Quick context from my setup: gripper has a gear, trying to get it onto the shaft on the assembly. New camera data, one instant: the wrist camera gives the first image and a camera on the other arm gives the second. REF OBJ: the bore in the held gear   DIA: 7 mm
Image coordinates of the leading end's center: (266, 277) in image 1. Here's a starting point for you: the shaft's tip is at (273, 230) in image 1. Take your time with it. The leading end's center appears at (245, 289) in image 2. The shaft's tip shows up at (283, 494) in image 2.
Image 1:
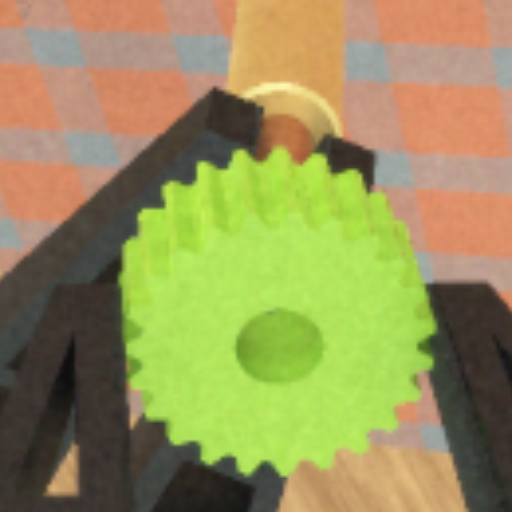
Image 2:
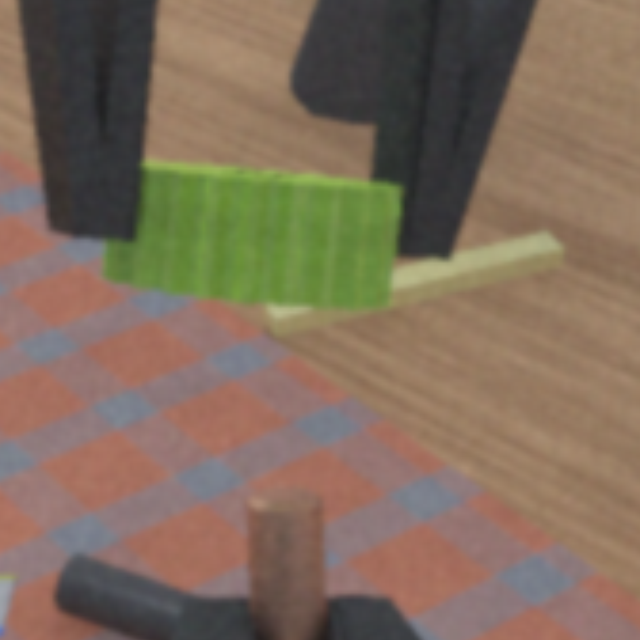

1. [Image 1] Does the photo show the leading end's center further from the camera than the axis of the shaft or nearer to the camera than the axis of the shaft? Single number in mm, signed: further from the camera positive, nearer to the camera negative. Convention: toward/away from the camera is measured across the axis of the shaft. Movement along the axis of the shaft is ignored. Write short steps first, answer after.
Image 1: leading end at (266, 277), shaft at (273, 230)
Image 2: leading end at (245, 289), shaft at (283, 494)
Let g be the gap along the axis, d the offset away from image 1's camera, and s the offset to the right in image 1
s ≈ -0.3 mm
In image 1 it looks 3.9 mm out along the axis: 0.51 g + 0.86 d = 3.9
In image 2 it looks 17.3 mm out along the axis: 0.97 g - 0.22 d + 0.1 s = 17.3
Solving: g = 16.7 mm, d = -5.3 mm
Answer: -5.3
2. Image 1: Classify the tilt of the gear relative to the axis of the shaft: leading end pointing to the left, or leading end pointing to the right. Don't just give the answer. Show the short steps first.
Leading end at (266, 277)
10 mm back along its center line: (279, 348)
If it were straight, that would be at (261, 345)
The difference has a component of 18.7 px to the right
At about 12.87 px/mm, that's 18.7 / 12.87 = 1.5 mm
Its back end leans asin(1.5 / 10) = 9° that way, so its leading end points to the left
Answer: left
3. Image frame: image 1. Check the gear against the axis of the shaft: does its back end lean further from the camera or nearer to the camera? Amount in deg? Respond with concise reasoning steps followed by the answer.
Leading end at (266, 277)
10 mm back along its center line: (279, 348)
If it were straight, that would be at (261, 345)
The difference has a component of 1.4 px further from the camera
At about 10.92 px/mm, that's 1.4 / 10.92 = 0.1 mm
Its back end leans asin(0.1 / 10) = 1° that way, so its leading end points nearer to the camera
Answer: further, 1°
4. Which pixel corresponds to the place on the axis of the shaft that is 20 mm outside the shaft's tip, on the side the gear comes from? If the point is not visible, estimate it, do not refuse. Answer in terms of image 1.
(264, 355)
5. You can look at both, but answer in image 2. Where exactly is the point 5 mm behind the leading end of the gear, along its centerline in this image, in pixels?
(250, 231)
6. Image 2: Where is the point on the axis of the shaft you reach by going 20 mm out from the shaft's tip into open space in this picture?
(274, 256)
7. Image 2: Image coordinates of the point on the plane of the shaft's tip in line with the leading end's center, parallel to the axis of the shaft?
(253, 481)
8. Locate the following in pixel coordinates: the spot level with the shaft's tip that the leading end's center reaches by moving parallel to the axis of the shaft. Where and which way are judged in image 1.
(274, 177)
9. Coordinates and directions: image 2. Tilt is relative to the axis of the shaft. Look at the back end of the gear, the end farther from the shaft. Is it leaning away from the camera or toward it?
Away
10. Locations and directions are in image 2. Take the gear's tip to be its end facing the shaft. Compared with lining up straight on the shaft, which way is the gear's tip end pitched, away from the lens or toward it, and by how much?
Toward the lens, 3°
